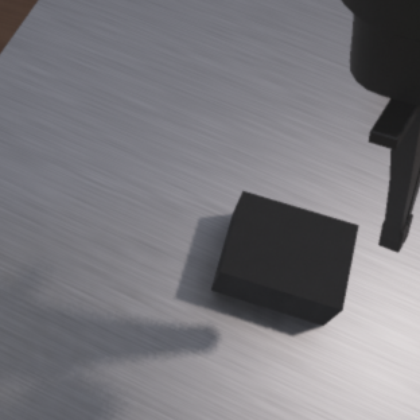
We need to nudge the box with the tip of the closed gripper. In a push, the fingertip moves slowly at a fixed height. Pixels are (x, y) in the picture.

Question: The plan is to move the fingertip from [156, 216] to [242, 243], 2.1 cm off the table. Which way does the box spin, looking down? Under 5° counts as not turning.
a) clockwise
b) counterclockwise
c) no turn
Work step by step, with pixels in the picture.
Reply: In the picture, it goes mostly right.
The center of mass is at [283, 258].
The push's line passes through the center of mass.
Pushing right, through the center of mass, slides it with almost no turn.
Answer: c
